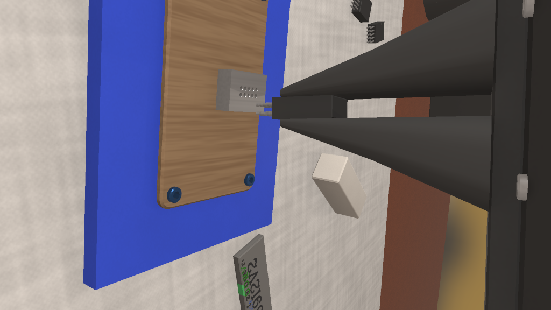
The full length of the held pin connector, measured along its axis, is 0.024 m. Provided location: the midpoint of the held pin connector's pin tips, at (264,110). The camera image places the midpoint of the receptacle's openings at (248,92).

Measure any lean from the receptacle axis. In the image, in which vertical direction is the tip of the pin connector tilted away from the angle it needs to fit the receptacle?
Down

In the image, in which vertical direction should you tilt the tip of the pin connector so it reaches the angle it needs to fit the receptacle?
Up

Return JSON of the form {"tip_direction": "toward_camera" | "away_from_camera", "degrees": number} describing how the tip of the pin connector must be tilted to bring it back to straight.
{"tip_direction": "away_from_camera", "degrees": 6}

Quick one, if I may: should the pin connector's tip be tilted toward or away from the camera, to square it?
Away

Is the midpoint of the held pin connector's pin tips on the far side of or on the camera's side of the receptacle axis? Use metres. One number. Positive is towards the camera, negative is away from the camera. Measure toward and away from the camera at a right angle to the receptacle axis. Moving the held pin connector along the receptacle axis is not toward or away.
0.032

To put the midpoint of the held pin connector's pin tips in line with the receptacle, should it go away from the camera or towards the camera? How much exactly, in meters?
0.032 m away
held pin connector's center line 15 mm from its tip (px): (310,109)
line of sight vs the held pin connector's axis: 62°
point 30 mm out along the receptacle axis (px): (314,97)
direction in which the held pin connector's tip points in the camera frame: [-0.89, -0.03, 0.46]
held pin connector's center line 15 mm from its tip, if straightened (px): (308,114)
